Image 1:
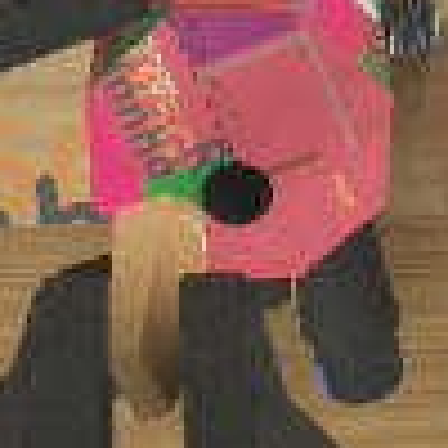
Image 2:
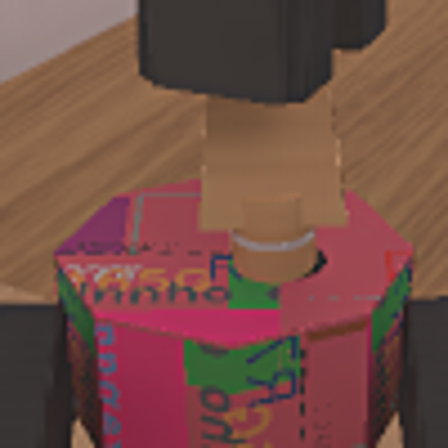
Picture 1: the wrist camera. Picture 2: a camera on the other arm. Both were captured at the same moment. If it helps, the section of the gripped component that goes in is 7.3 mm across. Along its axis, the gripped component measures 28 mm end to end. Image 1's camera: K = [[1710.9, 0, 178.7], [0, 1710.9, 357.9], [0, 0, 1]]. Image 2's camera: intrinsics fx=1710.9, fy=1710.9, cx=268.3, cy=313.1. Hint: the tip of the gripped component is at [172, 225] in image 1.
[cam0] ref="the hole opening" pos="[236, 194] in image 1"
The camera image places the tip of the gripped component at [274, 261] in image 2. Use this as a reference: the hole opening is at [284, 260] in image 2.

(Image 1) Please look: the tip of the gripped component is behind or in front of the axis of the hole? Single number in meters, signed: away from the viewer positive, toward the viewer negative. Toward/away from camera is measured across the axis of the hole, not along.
0.0021

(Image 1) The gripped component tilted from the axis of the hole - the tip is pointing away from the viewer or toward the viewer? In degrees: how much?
0 deg

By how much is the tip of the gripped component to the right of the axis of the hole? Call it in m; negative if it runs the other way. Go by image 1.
-0.0063

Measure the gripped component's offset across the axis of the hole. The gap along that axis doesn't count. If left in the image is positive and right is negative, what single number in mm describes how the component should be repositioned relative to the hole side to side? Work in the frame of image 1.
-6.3 mm

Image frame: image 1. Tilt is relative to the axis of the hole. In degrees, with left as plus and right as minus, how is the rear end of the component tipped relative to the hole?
+4°

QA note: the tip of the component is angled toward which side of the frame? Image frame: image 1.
Right
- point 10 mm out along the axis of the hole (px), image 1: [235, 245]
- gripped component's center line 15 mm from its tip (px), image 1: [155, 306]
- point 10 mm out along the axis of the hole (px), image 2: [283, 160]
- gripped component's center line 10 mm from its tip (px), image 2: [271, 159]
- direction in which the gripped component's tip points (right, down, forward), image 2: [0.03, 0.83, 0.56]
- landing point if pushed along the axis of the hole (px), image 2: [275, 296]
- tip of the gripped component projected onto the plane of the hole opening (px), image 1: [174, 208]

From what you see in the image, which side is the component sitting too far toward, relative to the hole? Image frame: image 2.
The left
